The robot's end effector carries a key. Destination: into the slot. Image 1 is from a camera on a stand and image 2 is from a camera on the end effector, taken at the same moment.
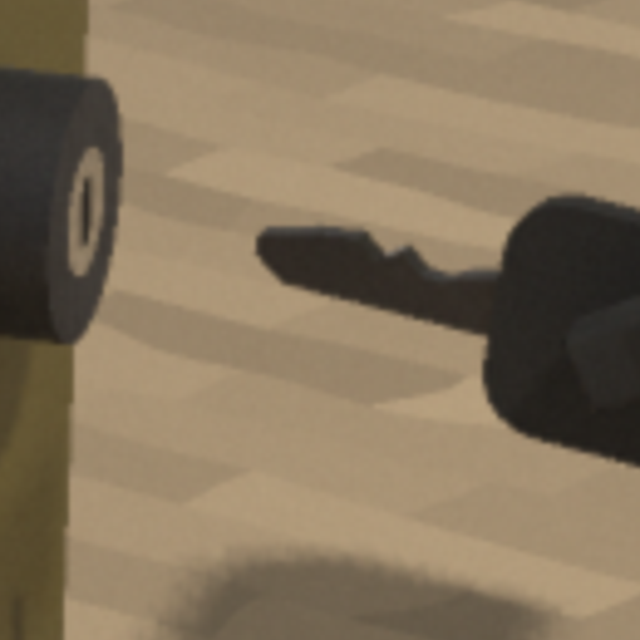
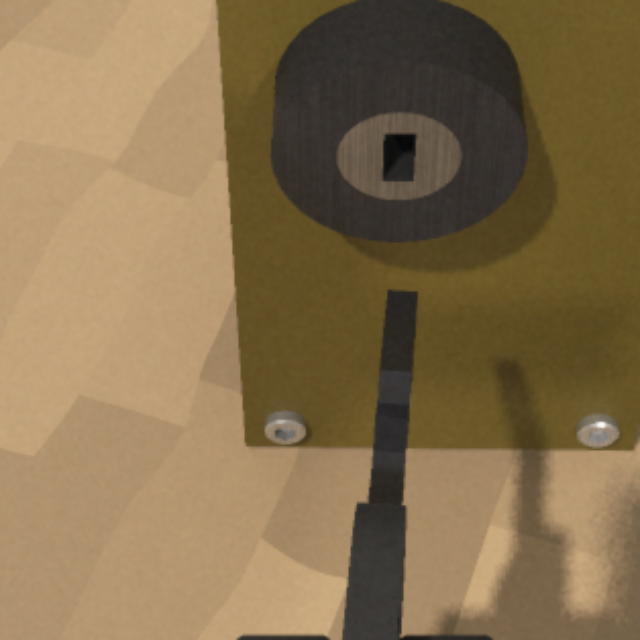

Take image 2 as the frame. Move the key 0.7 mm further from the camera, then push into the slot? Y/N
No. That move goes the wrong way. Swing the key's tail end 5° to the right and 6° nearer to the camera, pivoting on its tip. Shift the key 0.7 mm nearer to the camera. Then slide it straight in.
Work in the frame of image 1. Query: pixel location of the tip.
(260, 240)
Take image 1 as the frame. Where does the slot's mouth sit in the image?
(85, 211)
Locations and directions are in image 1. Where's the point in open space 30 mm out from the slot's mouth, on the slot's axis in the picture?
(398, 249)
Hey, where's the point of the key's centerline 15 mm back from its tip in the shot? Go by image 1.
(413, 279)
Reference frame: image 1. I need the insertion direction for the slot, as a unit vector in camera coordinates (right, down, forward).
[-0.93, -0.12, 0.34]
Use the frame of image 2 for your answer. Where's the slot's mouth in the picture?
(399, 157)
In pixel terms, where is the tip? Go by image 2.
(402, 296)
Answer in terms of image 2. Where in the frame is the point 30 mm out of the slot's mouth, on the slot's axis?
(405, 413)
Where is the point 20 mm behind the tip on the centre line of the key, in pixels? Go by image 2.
(385, 503)
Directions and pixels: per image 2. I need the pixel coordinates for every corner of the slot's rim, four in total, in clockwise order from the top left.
(383, 132), (416, 133), (413, 181), (382, 180)
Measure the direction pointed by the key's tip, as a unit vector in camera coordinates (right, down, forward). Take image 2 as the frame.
[0.09, -0.74, 0.66]
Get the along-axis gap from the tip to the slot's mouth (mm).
17.0
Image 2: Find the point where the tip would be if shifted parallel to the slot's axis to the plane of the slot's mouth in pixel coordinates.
(399, 162)
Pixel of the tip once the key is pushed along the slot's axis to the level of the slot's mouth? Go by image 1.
(85, 218)
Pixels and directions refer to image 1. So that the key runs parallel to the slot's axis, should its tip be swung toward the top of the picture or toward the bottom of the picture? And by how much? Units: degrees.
7° down
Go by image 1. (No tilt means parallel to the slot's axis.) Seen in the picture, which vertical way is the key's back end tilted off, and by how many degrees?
Down, 7°
